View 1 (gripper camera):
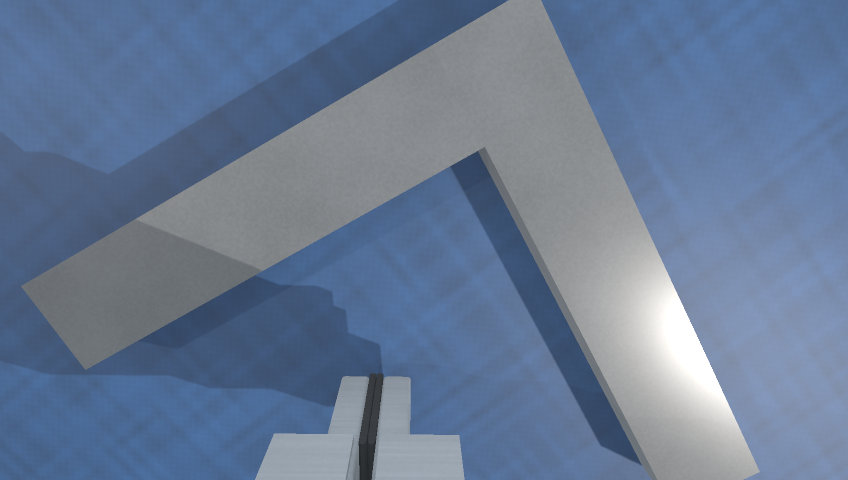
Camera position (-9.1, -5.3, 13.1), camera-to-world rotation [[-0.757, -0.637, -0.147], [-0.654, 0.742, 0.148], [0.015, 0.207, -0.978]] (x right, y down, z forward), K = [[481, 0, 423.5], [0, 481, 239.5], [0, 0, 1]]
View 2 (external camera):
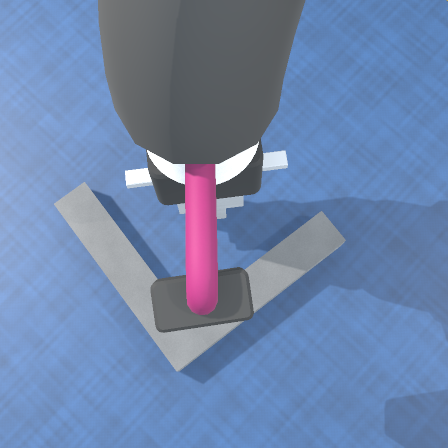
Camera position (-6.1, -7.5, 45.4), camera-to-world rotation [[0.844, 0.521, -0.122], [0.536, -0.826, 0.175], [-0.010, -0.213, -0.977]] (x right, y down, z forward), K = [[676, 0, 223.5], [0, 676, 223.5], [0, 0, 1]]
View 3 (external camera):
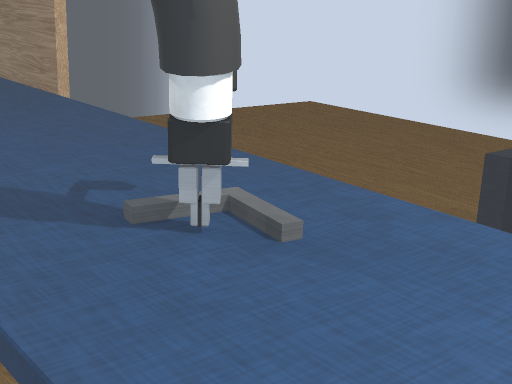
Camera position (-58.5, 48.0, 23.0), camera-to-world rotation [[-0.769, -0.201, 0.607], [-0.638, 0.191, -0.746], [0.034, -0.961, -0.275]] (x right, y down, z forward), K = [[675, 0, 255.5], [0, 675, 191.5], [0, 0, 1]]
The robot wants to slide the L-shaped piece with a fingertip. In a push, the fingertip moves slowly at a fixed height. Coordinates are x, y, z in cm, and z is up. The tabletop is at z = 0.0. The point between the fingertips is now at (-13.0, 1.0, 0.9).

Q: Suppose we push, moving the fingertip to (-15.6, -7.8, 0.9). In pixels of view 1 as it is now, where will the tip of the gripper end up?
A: (664, 229)

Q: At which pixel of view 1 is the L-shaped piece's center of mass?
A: (448, 244)

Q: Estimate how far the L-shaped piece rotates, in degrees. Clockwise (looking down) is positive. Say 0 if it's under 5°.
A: -20
